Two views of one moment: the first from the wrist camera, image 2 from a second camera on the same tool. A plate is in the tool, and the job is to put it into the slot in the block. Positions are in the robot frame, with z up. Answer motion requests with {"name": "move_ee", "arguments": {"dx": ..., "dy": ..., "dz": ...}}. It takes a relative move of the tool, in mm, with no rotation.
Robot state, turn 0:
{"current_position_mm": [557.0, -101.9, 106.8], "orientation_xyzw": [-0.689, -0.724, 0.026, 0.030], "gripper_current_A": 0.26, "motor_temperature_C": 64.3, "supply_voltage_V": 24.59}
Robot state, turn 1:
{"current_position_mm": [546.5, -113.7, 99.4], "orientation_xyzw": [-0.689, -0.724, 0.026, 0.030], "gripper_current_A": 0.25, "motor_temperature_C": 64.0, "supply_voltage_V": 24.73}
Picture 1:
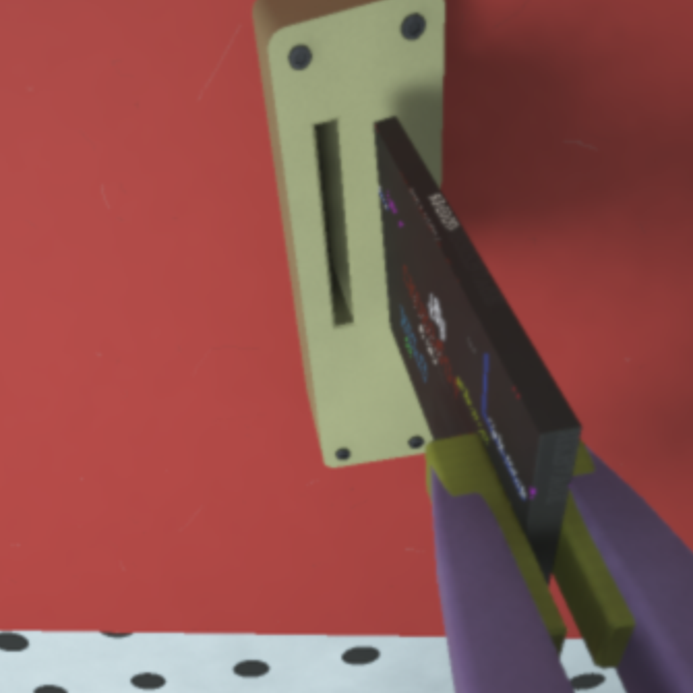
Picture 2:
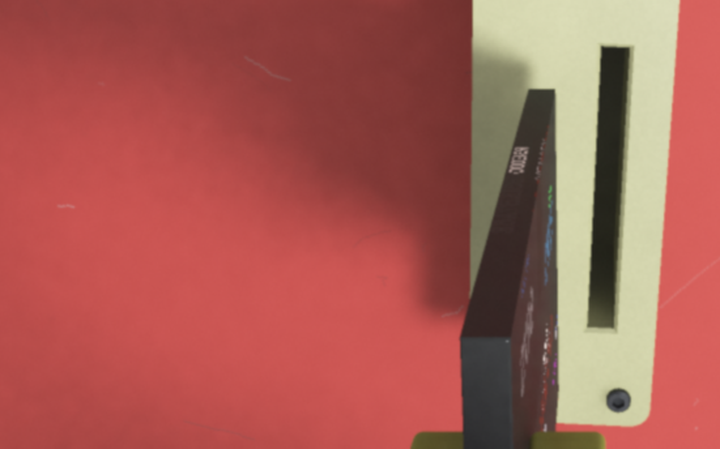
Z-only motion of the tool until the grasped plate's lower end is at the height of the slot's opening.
{"name": "move_ee", "arguments": {"dx": 0.0, "dy": 0.0, "dz": -10.7}}
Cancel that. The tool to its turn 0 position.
{"name": "move_ee", "arguments": {"dx": 10.5, "dy": 11.8, "dz": 7.4}}
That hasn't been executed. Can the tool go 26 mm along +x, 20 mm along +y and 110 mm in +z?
{"name": "move_ee", "arguments": {"dx": 26.0, "dy": 20.0, "dz": 110.0}}
